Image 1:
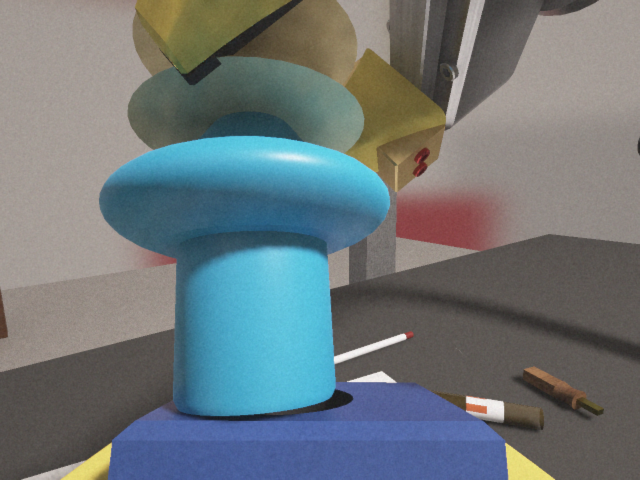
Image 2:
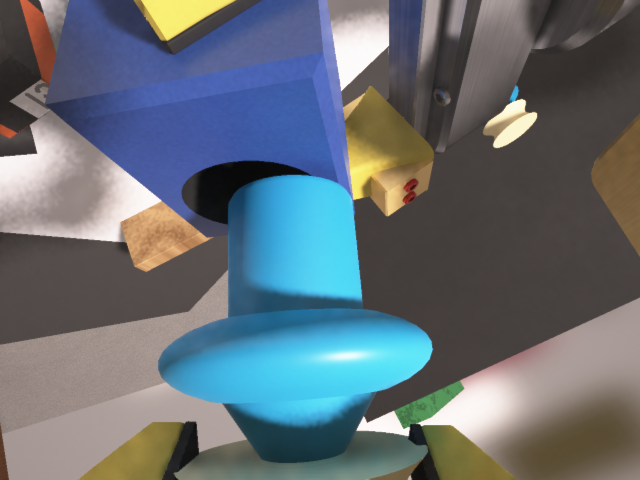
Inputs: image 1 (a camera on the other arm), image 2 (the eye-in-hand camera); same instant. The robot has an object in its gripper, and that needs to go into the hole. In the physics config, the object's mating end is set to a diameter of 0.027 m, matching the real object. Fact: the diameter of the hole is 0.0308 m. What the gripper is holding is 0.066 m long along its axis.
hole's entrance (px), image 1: [271, 396]
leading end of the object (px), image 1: [257, 398]
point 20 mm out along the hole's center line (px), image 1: [275, 290]
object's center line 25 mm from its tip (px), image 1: [254, 254]
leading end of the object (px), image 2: [290, 202]
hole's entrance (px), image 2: [255, 199]
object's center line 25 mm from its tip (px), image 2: [296, 315]
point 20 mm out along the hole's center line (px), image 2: [256, 287]
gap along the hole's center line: 1.0 mm
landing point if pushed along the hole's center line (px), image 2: [290, 198]
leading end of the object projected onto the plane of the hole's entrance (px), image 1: [257, 404]
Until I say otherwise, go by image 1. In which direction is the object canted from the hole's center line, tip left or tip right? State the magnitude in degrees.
3 deg right
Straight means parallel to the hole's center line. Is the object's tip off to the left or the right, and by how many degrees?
The right, 3°
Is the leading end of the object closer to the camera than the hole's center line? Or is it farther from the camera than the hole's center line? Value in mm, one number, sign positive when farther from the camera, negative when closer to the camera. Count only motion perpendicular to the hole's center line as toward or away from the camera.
-7.4
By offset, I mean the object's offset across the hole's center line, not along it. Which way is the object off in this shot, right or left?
It's off to the left.
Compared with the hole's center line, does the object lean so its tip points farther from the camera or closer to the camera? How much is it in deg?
1 deg closer
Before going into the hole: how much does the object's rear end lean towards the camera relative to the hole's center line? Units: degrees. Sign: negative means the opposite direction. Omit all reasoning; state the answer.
-1
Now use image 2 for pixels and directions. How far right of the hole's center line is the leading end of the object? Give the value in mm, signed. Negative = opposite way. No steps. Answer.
7.8
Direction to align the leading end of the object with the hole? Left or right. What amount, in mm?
7.8 mm left
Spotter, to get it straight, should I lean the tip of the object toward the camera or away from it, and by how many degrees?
Away from the camera, 4°
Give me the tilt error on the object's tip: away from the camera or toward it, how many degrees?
Toward the camera, 4°
